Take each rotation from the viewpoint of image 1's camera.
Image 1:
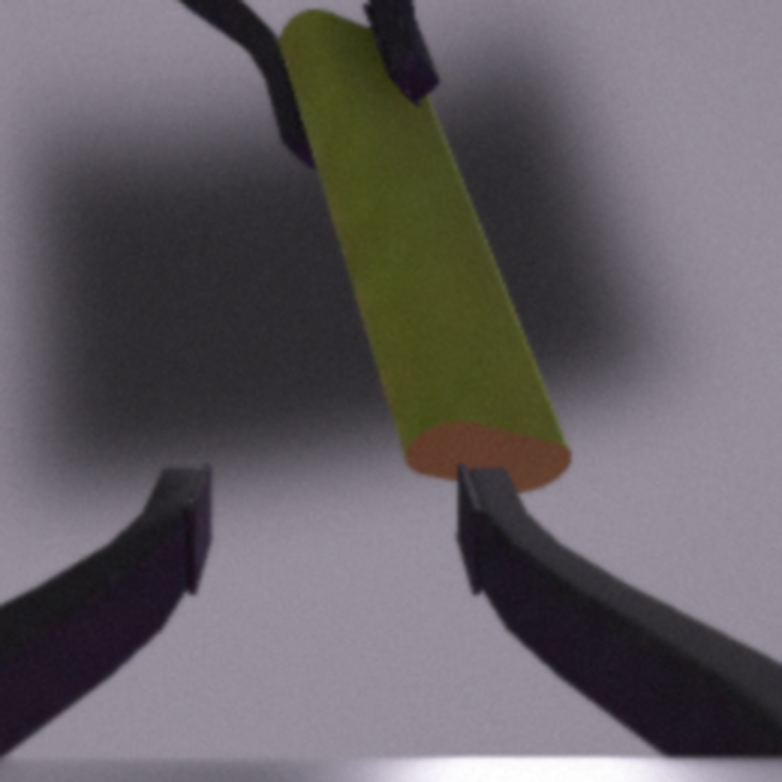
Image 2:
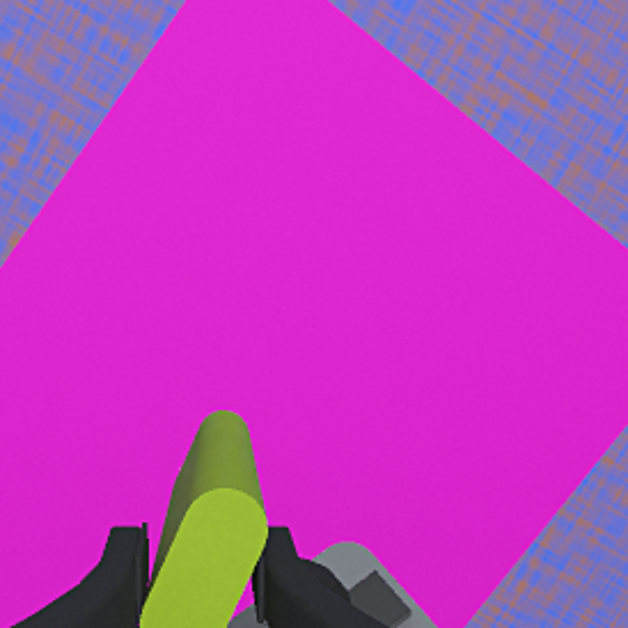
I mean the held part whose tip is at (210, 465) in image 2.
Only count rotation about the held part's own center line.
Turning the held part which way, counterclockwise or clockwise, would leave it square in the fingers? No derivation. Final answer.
Clockwise
